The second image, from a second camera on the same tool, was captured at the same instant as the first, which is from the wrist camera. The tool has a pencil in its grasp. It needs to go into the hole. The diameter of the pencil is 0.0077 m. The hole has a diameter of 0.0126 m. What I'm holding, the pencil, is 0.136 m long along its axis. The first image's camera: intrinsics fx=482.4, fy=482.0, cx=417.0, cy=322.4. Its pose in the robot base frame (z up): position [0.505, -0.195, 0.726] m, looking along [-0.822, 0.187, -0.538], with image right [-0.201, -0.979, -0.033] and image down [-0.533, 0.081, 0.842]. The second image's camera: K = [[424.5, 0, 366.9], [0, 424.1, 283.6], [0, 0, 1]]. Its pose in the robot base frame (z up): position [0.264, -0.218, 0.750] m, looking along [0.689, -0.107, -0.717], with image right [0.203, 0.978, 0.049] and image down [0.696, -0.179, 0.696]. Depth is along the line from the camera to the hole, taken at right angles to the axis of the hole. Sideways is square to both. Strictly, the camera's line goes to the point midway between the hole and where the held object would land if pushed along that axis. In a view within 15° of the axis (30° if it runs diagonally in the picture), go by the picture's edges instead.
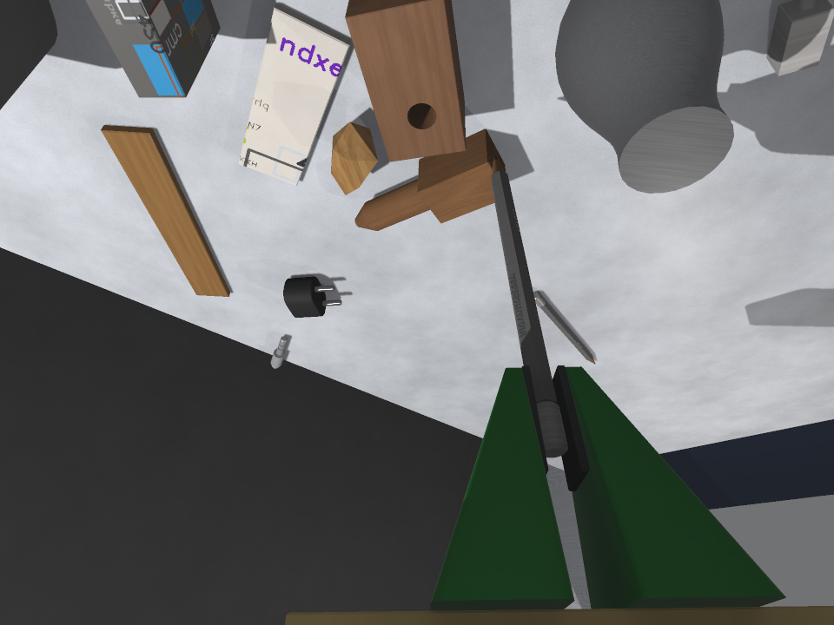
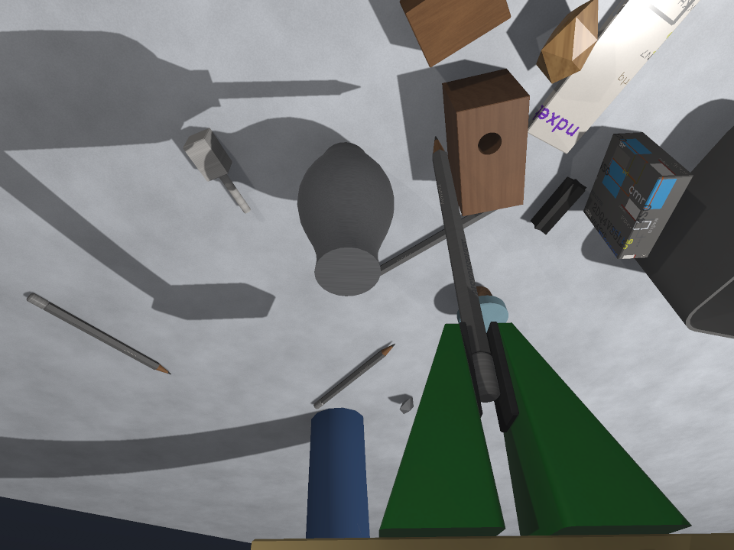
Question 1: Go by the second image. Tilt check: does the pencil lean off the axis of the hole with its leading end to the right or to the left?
Right

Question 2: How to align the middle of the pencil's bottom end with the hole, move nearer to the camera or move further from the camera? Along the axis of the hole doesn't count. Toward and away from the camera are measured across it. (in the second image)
Further

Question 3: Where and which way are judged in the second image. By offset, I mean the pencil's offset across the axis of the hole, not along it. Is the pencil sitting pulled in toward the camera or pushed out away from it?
Pulled in toward the camera, 25.3 mm.

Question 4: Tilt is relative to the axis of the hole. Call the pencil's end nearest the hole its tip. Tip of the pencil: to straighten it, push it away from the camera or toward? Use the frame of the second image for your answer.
Away

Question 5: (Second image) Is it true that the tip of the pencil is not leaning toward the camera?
No
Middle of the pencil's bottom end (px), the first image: (494, 156)
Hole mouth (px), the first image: (421, 116)
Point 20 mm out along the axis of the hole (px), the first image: (420, 146)
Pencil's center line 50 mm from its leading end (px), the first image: (509, 231)
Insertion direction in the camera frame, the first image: [0.03, -0.84, 0.54]
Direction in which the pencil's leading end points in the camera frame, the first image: [-0.01, -0.77, 0.63]
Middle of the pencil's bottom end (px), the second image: (435, 136)
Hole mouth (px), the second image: (489, 143)
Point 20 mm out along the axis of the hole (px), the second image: (500, 162)
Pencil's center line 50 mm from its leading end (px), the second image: (448, 203)
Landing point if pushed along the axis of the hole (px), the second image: (431, 126)
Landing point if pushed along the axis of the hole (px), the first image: (493, 138)
